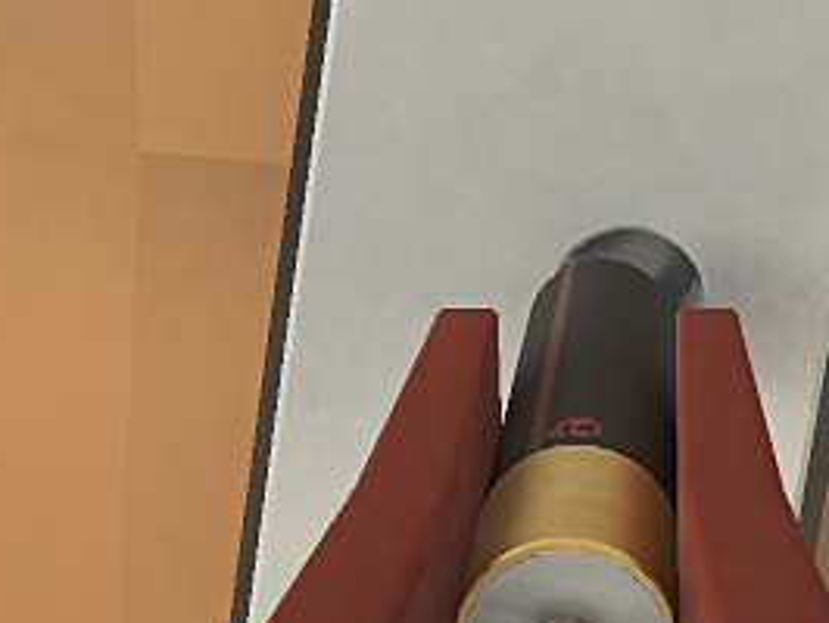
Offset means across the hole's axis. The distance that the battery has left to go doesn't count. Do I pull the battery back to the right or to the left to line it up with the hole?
right

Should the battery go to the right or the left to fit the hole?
It should go to the right.

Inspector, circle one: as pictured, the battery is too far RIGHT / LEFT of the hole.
Left
